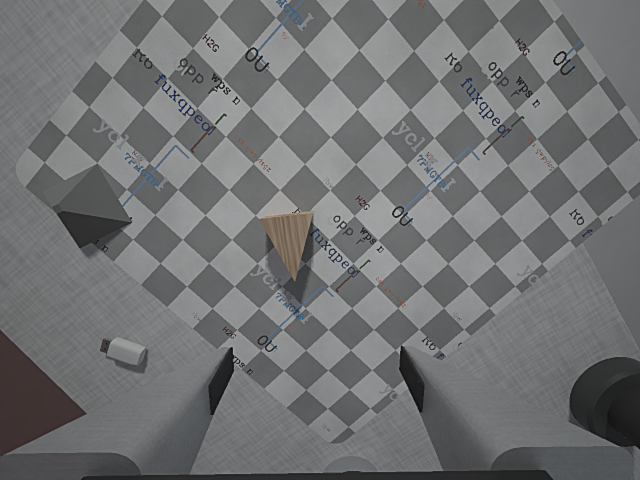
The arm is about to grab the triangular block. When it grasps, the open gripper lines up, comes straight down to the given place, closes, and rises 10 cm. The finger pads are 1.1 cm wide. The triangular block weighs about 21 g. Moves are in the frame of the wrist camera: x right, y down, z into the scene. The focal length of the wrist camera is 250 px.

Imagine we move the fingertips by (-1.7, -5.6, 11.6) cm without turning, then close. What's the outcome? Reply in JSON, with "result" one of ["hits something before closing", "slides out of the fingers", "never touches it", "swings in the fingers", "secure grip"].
{"result": "secure grip"}
